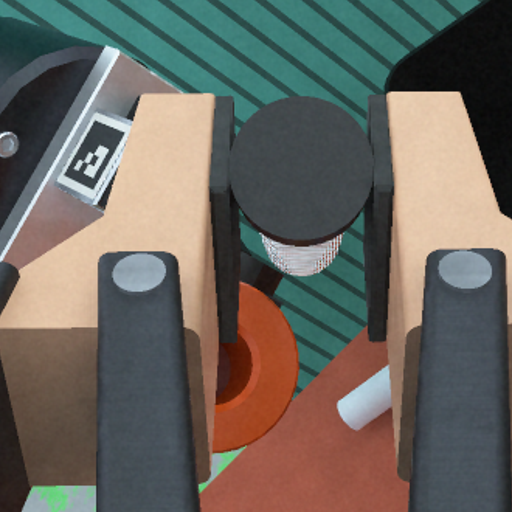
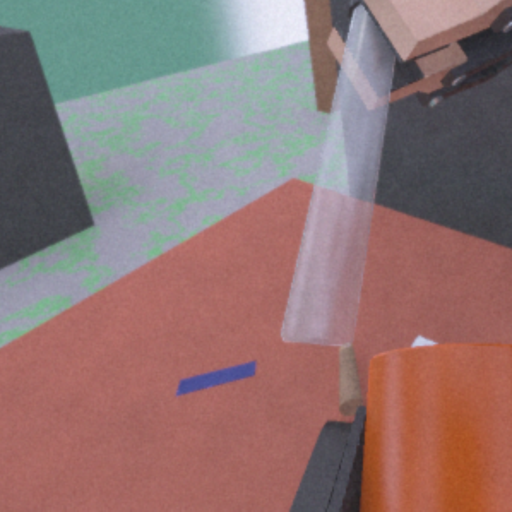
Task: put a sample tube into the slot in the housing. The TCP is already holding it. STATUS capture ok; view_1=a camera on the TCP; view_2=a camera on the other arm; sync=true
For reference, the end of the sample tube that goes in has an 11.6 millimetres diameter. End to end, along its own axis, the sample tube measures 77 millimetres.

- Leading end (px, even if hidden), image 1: (301, 238)
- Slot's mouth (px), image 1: (213, 364)
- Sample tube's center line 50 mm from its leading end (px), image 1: (301, 199)
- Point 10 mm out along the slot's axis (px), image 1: (219, 362)
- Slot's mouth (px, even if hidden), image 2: (457, 358)
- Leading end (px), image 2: (316, 343)
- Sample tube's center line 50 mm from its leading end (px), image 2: (364, 84)
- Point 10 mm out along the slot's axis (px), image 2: (454, 288)
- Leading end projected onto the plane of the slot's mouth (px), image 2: (313, 366)
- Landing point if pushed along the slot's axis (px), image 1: (298, 240)

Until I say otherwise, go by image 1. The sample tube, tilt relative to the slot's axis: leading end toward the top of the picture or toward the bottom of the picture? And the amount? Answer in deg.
Up, 2°

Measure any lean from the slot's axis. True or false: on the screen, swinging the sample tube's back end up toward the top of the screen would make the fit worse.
False

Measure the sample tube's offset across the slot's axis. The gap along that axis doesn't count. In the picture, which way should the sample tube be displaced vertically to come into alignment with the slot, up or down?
Down

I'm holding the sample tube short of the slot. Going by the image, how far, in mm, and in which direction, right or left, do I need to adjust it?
13.0 mm, left

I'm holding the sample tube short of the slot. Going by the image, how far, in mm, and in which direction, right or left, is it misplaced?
13.0 mm, right
